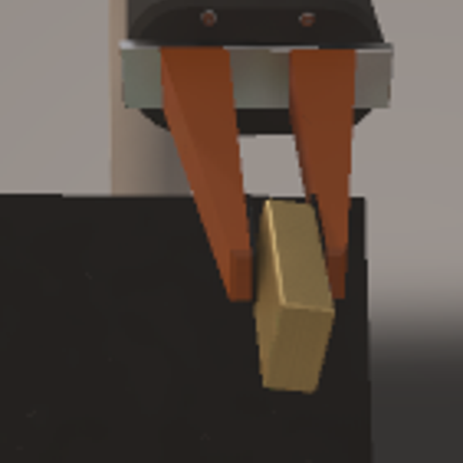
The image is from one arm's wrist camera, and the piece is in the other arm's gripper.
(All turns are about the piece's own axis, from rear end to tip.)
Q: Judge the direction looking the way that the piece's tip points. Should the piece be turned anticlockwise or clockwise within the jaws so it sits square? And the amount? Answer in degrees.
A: clockwise, 9.6°
